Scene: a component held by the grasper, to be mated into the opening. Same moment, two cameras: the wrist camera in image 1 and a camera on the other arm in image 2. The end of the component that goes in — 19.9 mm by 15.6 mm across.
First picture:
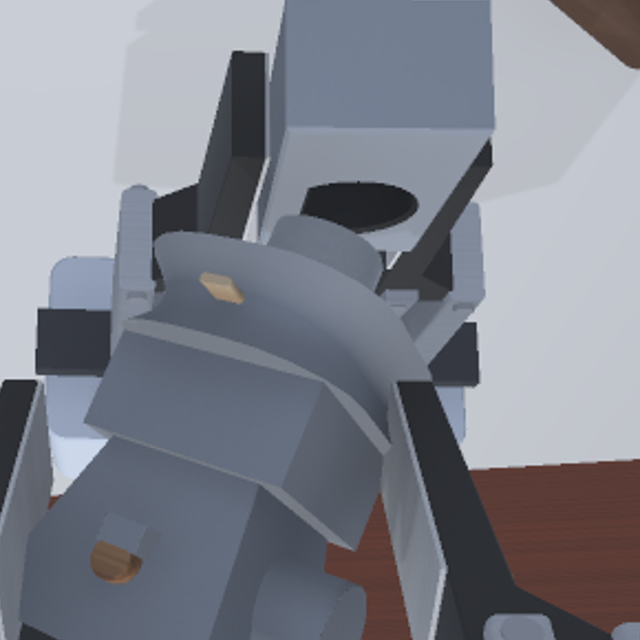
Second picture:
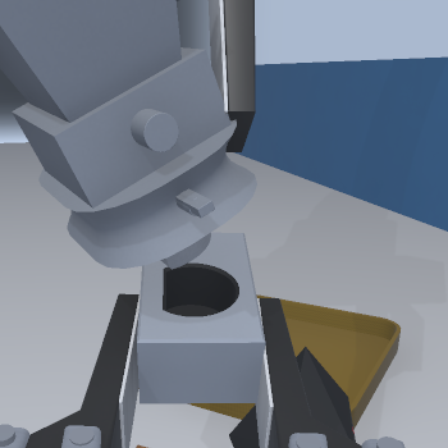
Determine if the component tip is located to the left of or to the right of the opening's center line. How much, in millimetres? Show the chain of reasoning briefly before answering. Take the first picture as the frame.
Tip at (326, 245), opening at (346, 210)
Gap along the axis ≈ 8.4 mm
Pushed straight in, it lands at (326, 196)
Its miss has a component of 20.1 px left
Scale that way ≈ 6.06 px/mm
Offset = 20.1 / 6.06 = 3.3 mm
Answer: left, 3.3 mm
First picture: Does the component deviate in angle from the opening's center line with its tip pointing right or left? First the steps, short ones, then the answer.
Tip at (326, 245)
50 mm back along its center line: (209, 527)
If it were straight, that would be at (329, 552)
The difference has a component of 118.8 px left
At about 6.42 px/mm, that's 118.8 / 6.42 = 18.5 mm
Its back end leans asin(18.5 / 50) = 22° that way, so its tip points right
Answer: right
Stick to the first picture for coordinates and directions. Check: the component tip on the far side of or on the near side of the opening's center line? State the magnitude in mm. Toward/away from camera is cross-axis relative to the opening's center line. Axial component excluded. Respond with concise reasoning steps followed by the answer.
The first picture: tip at (326, 245), opening at (346, 210)
The second picture: tip at (176, 247), opening at (192, 288)
Let g be the gap along the axis, d the offset away from the first picture's camera, and s the offset to the right in the first picture
s ≈ -3.3 mm
In the first picture it looks 5.5 mm out along the axis: 0.93 g + 0.37 d = 5.5
In the second picture it looks 10.2 mm out along the axis: 0.82 g - 0.56 d + 0.12 s = 10.2
Solving: g = 8.5 mm, d = -6.5 mm
Answer: near side, 6.5 mm
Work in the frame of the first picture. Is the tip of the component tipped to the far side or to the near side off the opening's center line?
far side
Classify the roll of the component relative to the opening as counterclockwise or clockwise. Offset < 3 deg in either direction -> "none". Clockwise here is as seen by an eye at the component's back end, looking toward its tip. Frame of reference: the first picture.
counterclockwise
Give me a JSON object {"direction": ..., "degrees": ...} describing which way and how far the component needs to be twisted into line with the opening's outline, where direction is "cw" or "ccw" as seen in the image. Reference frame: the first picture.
{"direction": "cw", "degrees": 28}
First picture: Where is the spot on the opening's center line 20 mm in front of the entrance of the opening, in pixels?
(347, 324)
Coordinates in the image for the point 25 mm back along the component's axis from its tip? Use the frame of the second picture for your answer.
(135, 161)
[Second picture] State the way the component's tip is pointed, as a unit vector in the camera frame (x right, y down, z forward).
[0.36, 0.73, 0.58]
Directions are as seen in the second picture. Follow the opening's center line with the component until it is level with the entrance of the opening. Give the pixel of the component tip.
(175, 275)
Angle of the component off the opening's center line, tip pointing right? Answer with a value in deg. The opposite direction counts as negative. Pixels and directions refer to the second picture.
+22
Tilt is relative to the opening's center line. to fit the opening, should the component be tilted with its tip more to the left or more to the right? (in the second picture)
left
